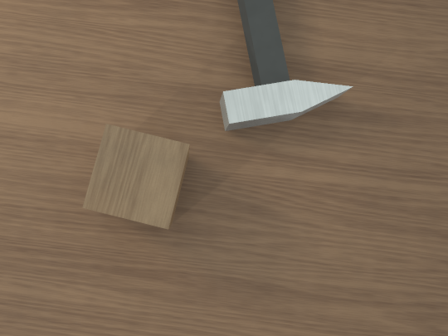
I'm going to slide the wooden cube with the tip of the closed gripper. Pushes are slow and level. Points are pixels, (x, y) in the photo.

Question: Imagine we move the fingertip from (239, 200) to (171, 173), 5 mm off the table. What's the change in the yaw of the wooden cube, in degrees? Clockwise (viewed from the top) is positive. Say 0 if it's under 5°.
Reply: -43
